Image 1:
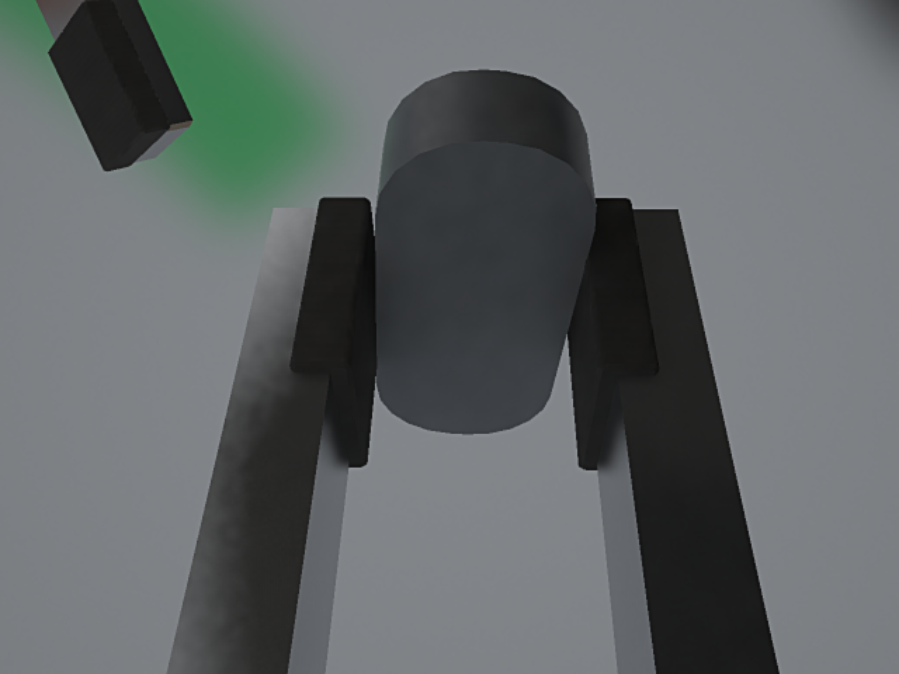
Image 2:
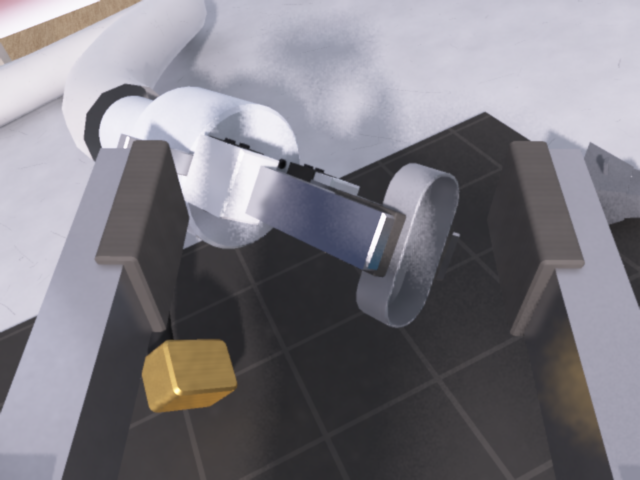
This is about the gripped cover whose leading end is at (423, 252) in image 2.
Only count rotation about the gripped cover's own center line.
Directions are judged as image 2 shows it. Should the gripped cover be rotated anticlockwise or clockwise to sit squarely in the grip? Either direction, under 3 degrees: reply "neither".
clockwise

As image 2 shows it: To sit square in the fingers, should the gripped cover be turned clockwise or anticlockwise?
clockwise
